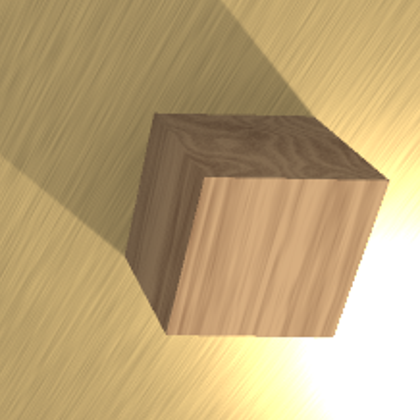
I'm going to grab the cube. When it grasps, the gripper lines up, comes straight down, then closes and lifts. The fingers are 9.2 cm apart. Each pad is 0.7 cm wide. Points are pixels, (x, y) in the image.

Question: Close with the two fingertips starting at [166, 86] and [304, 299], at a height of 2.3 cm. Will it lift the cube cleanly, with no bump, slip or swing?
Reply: Yes
